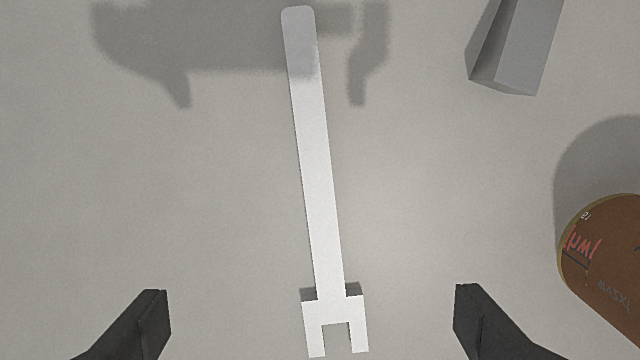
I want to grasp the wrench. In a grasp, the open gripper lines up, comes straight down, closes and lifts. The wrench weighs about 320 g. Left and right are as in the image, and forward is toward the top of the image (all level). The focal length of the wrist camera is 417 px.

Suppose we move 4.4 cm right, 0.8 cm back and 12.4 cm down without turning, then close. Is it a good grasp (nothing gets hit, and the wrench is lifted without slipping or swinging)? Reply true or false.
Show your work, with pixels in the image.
Open fingertips: [316, 207] and [458, 205]
Their height above the table: 0.6 cm
Way in: a finger hits the wrench at [314, 197].
Answer: false

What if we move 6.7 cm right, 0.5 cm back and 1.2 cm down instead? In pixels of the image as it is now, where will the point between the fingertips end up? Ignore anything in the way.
[516, 301]

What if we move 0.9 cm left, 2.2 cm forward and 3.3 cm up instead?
[264, 300]

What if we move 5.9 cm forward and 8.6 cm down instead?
[312, 91]

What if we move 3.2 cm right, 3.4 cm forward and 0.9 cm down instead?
[419, 188]

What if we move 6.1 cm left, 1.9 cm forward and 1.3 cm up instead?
[65, 271]

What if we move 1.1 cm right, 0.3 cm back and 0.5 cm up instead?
[349, 328]
